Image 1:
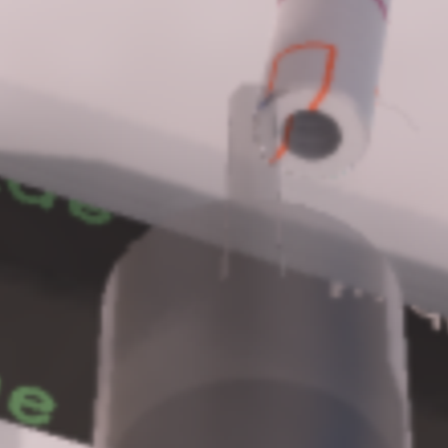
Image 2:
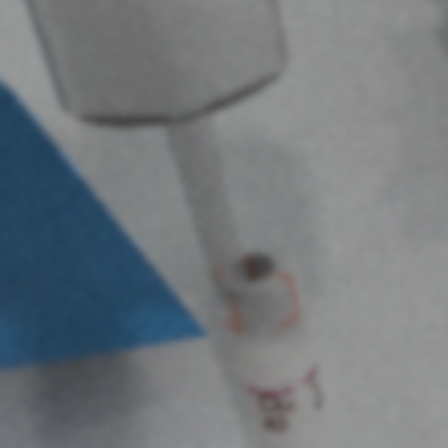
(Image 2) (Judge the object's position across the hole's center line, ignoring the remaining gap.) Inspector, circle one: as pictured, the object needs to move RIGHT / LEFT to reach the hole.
Right
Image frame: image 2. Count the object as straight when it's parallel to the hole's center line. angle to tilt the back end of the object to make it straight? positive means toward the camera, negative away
+7.4°
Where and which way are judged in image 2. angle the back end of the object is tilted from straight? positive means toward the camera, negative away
-7.4°
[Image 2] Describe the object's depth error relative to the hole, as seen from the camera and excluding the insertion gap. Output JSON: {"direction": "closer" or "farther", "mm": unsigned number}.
{"direction": "closer", "mm": 4.5}
